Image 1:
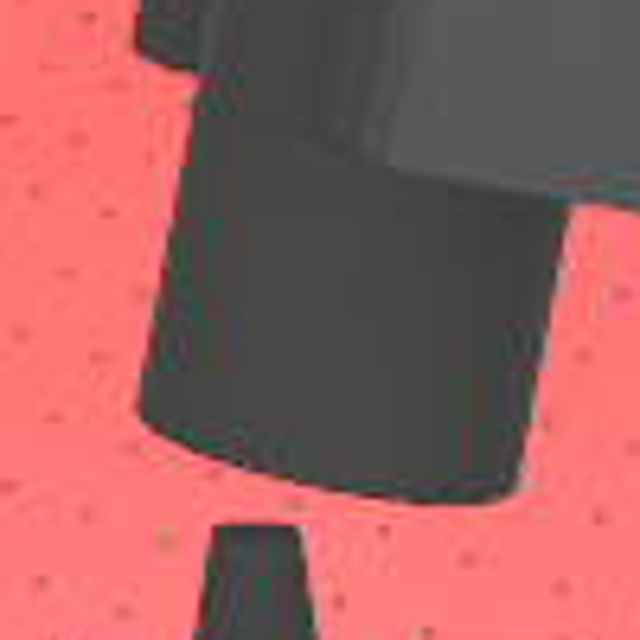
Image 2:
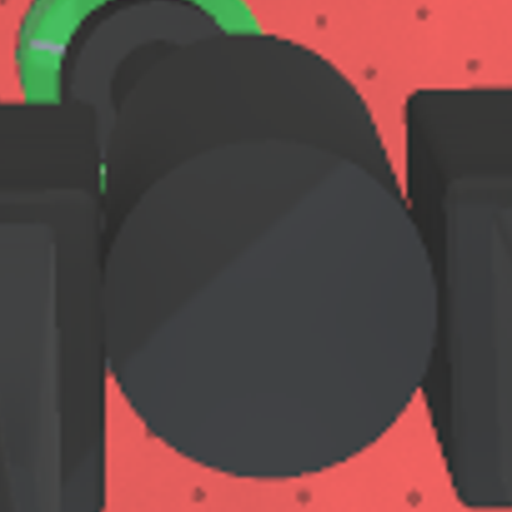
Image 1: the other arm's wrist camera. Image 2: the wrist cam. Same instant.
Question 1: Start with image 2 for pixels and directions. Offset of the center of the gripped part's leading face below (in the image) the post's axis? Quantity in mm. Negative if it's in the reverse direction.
4.6

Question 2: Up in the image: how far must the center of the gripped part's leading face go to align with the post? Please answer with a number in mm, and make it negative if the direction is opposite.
4.6

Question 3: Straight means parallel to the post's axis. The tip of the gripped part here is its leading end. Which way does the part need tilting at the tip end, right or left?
Left

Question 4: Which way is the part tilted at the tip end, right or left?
Right

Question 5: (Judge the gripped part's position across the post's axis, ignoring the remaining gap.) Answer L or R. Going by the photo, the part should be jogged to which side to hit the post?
L

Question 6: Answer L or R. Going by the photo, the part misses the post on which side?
R

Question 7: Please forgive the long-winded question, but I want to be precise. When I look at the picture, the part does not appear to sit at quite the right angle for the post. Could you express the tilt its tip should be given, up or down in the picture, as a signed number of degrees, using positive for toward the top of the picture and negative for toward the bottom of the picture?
-10°

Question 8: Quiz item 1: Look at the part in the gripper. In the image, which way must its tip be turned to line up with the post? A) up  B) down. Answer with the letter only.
B
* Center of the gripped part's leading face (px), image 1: (324, 451)
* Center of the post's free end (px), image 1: (255, 530)
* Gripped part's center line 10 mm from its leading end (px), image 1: (364, 239)
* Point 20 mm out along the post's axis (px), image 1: (255, 81)
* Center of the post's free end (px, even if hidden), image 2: (167, 96)
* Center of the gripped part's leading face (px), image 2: (244, 171)
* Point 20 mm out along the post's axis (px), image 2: (189, 112)
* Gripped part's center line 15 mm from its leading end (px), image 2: (255, 237)
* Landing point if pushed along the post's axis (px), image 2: (240, 168)
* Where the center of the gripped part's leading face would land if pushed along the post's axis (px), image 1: (324, 503)
